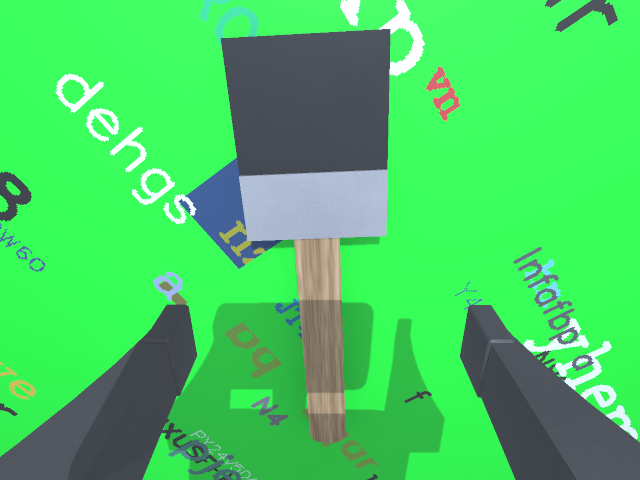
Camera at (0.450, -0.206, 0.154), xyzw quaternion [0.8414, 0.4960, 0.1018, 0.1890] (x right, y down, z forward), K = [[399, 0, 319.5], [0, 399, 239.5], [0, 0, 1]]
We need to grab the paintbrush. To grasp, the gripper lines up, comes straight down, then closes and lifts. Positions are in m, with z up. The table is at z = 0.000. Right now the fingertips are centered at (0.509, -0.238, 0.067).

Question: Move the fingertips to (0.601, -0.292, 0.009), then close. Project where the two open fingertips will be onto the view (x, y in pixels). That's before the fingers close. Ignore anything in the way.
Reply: (251, 427) and (391, 428)

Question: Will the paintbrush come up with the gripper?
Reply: Yes

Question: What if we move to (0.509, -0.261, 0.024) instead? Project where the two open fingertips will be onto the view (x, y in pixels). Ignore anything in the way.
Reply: (179, 282) and (369, 282)

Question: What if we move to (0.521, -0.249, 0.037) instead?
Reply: (216, 313) and (419, 313)

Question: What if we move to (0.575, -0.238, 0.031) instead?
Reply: (317, 391) and (494, 392)

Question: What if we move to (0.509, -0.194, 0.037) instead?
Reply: (335, 216) and (567, 216)
